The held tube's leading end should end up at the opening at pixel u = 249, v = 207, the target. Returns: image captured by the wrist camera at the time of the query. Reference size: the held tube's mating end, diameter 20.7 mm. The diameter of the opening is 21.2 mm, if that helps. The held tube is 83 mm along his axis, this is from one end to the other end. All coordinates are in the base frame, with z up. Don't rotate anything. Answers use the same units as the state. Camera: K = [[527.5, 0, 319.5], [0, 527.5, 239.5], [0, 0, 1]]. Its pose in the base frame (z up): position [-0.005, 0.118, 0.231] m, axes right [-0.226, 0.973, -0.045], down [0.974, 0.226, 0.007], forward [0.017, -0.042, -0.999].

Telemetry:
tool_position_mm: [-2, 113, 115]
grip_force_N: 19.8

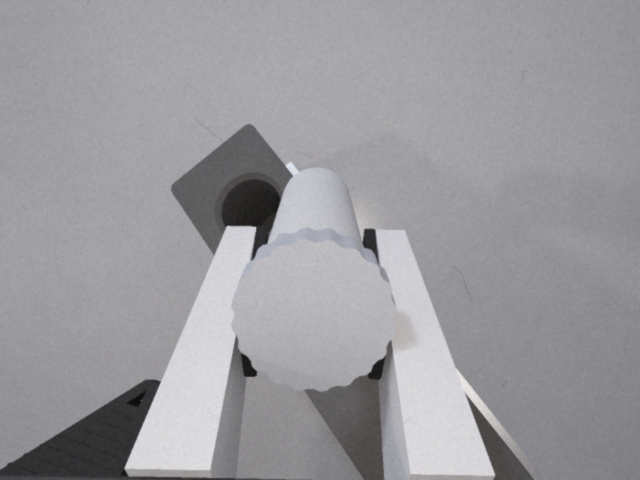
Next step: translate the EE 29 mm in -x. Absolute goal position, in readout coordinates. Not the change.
[-31, 113, 115]
